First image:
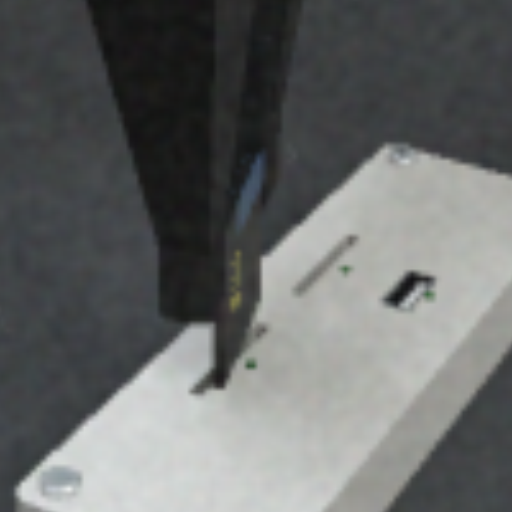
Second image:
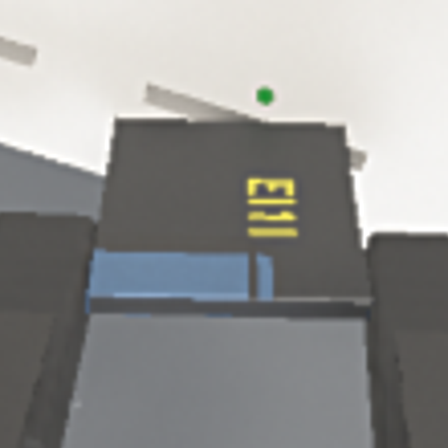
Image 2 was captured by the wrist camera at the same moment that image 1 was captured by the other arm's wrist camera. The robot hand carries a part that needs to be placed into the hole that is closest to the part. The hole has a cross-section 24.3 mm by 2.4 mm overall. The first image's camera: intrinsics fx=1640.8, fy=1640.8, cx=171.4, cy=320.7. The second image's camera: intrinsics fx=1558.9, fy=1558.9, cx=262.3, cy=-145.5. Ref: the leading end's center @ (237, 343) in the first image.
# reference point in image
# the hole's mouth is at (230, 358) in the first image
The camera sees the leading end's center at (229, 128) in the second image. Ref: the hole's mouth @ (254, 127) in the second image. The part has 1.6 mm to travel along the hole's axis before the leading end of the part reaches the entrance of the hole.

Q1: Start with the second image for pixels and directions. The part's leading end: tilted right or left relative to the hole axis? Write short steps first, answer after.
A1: Leading end at (229, 128)
30 mm back along its center line: (230, 294)
If it were straight, that would be at (187, 289)
The difference has a component of 42.7 px right
At about 11.68 px/mm, that's 42.7 / 11.68 = 3.7 mm
Its rear end leans asin(3.7 / 30) = 7° that way, so its leading end points left
Answer: left
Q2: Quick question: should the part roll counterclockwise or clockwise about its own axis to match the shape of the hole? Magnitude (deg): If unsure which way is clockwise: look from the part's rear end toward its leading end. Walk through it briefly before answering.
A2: Across its leading end, its midline runs from (113, 125) to (344, 131)
Matched to the hole, that would run from (117, 100) to (339, 156)
So it's rolled about 14° counterclockwise
Answer: clockwise, 14°
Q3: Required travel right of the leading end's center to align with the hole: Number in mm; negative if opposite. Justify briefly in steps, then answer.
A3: Leading end at (229, 128), hole at (254, 127)
Gap along the axis ≈ 1.6 mm
Pushed straight in, it lands at (231, 121)
Its miss has a component of 24.3 px left
Scale that way ≈ 9.54 px/mm
Offset = 24.3 / 9.54 = 2.5 mm
Answer: +2.5
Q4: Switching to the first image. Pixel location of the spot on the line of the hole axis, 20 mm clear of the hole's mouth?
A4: (234, 257)
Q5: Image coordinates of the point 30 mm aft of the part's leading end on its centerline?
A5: (237, 200)
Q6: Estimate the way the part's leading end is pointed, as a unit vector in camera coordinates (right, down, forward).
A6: [0.02, 0.76, 0.64]
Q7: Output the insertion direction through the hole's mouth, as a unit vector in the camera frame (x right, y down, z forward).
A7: [-0.02, 0.83, 0.55]
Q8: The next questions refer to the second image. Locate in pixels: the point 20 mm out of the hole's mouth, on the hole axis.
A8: (232, 226)
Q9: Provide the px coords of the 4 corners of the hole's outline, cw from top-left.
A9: (147, 82), (368, 153), (361, 172), (141, 102)
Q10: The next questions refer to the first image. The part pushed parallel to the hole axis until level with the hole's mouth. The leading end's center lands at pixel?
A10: (236, 351)
